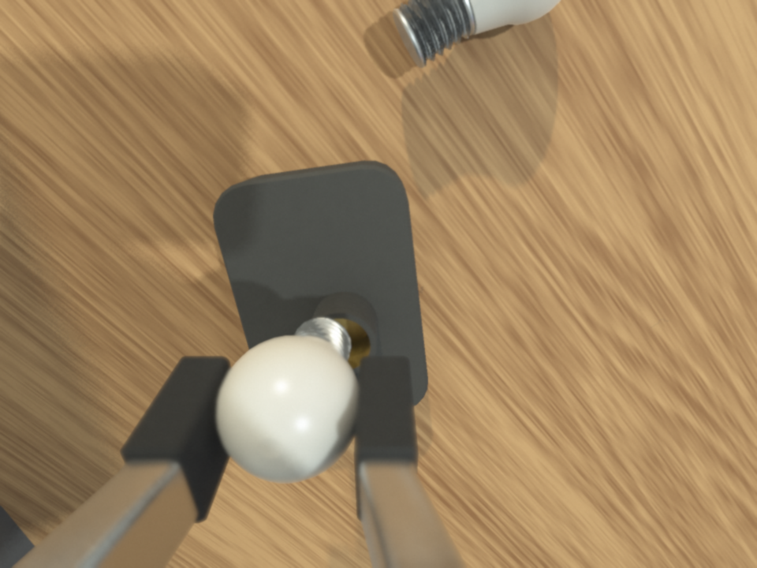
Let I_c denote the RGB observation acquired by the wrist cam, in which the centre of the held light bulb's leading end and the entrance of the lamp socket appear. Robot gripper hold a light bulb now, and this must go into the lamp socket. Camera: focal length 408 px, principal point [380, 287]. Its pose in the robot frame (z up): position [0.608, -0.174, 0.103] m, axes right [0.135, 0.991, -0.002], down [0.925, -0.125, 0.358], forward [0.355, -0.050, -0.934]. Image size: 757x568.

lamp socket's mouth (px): [340, 345]
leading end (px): [322, 344]
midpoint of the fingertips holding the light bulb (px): [299, 390]
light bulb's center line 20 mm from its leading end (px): [299, 389]
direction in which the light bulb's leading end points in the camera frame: [0.05, -0.23, 0.97]
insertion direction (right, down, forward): [0.00, -0.36, 0.93]
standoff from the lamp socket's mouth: 2.0 mm
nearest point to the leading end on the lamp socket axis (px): [340, 350]
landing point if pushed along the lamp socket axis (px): [324, 339]
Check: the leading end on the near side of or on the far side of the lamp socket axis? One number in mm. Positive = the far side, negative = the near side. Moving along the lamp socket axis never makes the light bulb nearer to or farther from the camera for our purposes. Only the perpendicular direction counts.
-0.6
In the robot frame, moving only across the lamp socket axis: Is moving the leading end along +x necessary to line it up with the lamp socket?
yes
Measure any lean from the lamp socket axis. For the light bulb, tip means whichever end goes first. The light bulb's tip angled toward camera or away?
away
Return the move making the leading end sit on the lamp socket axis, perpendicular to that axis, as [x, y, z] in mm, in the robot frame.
[1.9, 3.3, 0.0]
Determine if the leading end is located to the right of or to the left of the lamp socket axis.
left
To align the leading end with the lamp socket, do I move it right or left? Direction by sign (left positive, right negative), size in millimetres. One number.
-3.7
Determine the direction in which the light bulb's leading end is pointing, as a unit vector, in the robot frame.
[0.14, 0.02, -0.99]
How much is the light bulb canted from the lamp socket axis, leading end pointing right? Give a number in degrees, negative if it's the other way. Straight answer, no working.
+4
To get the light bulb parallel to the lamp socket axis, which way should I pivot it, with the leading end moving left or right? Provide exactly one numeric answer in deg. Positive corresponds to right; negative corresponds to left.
-4
